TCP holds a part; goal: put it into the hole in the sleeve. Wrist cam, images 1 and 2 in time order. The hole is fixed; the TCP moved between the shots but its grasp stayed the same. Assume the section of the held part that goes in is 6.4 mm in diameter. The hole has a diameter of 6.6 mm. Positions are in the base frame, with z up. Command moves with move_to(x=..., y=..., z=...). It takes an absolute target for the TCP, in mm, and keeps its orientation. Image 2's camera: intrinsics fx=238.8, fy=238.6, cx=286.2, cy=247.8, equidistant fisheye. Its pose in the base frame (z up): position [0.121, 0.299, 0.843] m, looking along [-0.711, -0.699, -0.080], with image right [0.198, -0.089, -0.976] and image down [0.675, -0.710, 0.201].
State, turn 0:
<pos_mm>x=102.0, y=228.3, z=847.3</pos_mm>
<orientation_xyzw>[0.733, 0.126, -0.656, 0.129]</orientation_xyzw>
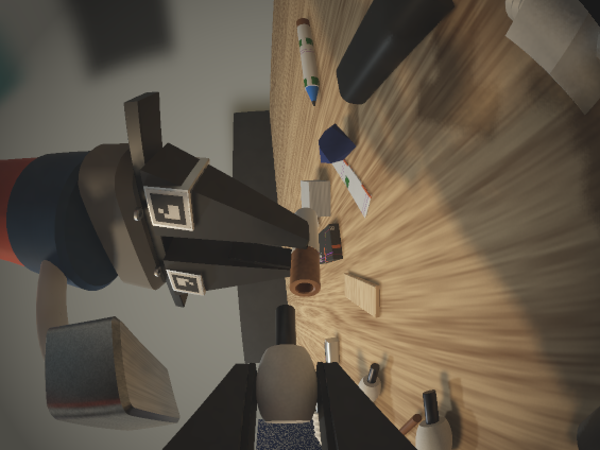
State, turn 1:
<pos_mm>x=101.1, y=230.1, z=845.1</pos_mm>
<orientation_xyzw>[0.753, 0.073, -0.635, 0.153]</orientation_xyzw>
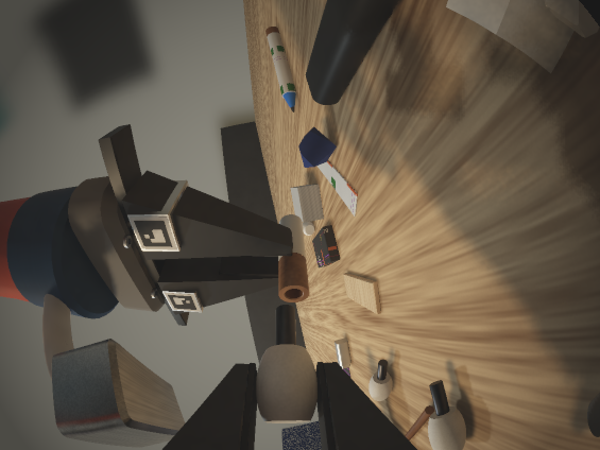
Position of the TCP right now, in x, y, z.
x=101.1, y=230.1, z=845.1
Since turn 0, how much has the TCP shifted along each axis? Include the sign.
x=-0.9, y=1.8, z=-2.2
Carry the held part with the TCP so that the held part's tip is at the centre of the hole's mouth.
move_to(x=92.3, y=224.8, z=840.6)
